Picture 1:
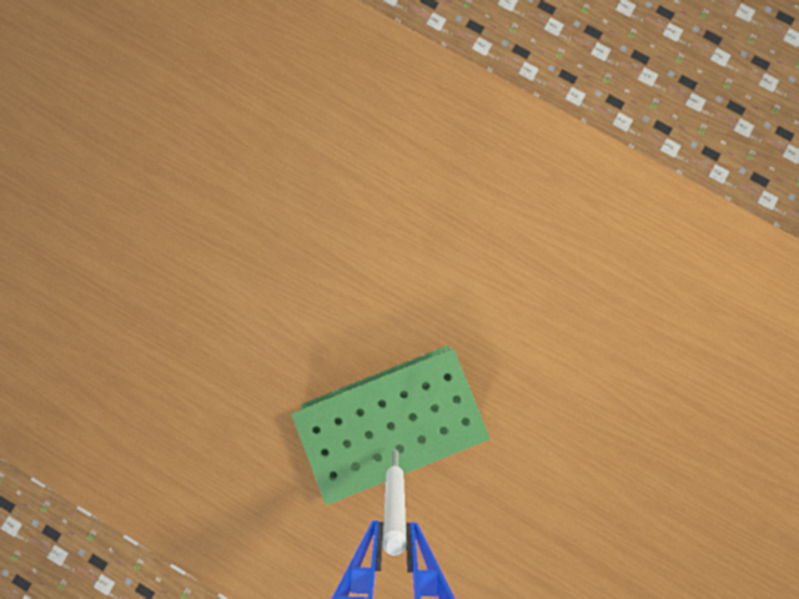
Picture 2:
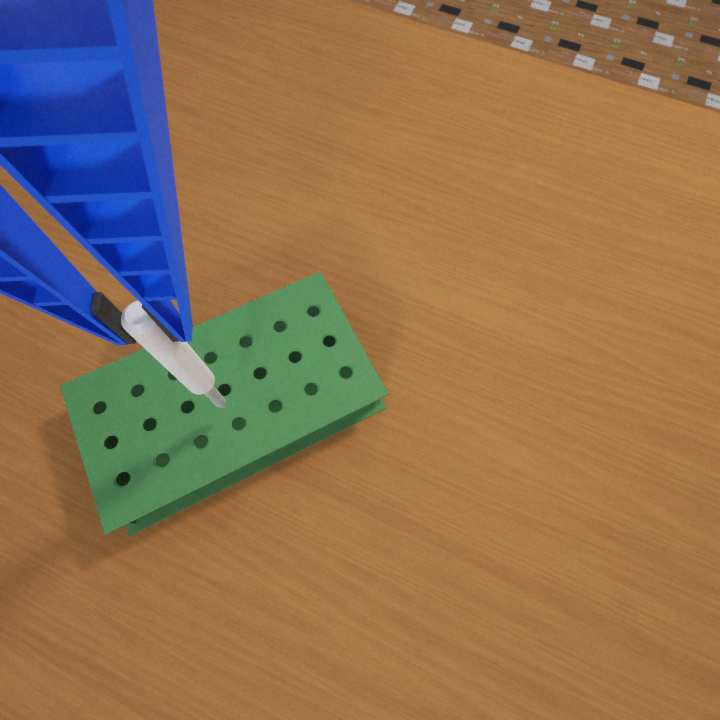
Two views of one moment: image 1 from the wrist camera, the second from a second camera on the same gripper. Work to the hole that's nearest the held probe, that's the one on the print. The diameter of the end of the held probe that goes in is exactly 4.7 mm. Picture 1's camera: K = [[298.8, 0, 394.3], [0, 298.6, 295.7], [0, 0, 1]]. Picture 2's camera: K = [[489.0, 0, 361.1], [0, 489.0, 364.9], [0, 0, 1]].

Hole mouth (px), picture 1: [399, 448]
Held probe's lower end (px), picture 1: [395, 448]
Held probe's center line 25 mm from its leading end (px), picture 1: [394, 466]
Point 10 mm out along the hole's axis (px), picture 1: [399, 455]
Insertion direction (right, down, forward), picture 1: [0.01, 0.04, 1.00]
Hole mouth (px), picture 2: [238, 423]
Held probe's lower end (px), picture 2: [225, 407]
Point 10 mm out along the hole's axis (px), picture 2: [232, 417]
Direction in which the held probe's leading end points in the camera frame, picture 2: [0.00, 0.36, 0.93]
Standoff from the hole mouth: 10.3 mm
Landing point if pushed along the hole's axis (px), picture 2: [231, 413]
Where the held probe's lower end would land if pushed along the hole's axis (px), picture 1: [395, 442]
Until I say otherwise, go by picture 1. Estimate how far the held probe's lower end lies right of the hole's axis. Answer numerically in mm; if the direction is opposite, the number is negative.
-3.3
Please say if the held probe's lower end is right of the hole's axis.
No
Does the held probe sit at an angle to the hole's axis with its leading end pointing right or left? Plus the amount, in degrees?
0°
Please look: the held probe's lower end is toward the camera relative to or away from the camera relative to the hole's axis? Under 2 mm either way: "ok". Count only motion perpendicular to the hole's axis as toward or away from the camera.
Toward
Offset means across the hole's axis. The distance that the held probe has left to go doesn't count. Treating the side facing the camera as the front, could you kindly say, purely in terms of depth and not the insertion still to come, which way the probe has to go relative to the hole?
Toward the back
